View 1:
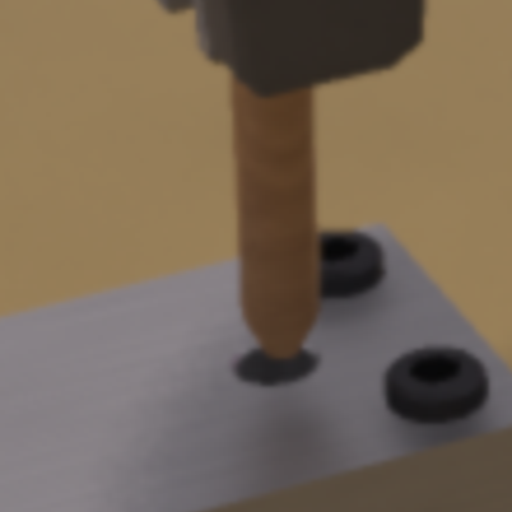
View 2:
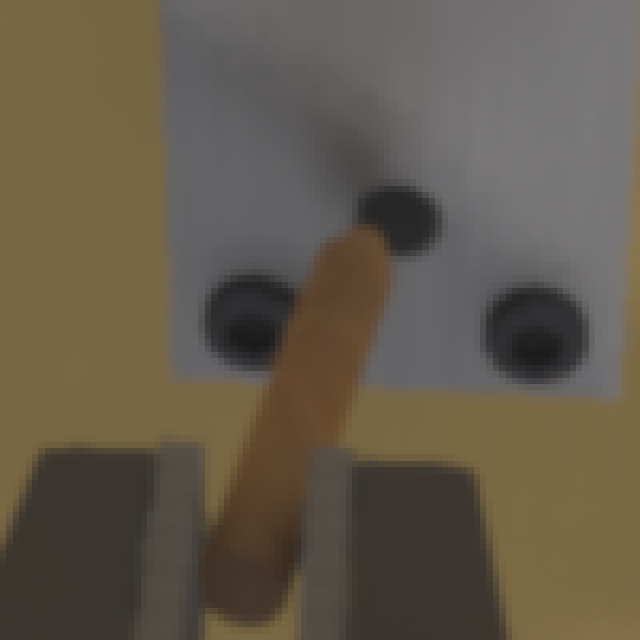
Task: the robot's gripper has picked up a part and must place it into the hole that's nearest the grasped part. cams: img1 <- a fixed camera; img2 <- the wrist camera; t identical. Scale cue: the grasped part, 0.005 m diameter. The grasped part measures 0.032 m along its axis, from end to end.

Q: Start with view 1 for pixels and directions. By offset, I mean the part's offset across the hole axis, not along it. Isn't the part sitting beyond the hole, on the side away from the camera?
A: No
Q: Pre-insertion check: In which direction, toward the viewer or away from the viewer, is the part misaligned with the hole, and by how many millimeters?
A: Toward the viewer, 2 mm
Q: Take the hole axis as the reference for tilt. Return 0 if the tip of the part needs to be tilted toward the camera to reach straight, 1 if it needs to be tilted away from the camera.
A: 0
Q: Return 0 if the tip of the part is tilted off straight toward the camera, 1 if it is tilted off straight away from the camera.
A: 1
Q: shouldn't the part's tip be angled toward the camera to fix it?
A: yes
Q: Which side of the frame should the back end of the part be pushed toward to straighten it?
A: Left
